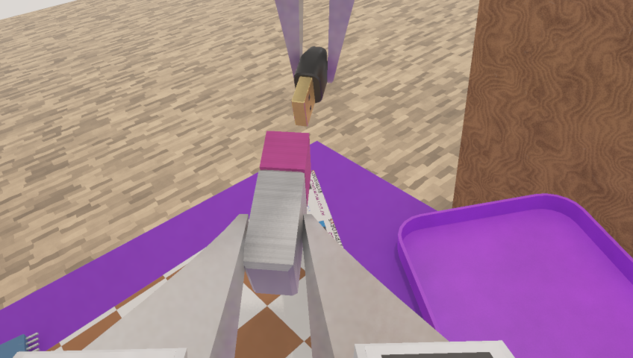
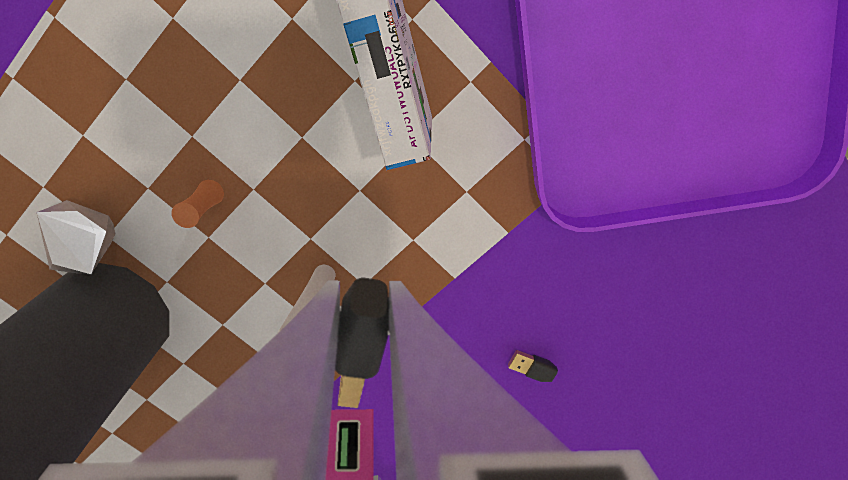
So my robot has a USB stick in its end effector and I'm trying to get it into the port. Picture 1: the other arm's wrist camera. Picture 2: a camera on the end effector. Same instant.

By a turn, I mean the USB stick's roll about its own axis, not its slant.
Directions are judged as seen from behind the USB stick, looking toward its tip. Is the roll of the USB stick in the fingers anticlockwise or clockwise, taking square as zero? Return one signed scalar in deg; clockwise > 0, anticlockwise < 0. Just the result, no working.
3

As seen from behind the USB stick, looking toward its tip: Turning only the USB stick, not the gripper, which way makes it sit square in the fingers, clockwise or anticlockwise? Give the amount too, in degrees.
anticlockwise, 3 degrees

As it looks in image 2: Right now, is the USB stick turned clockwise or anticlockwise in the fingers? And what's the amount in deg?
clockwise, 3 degrees
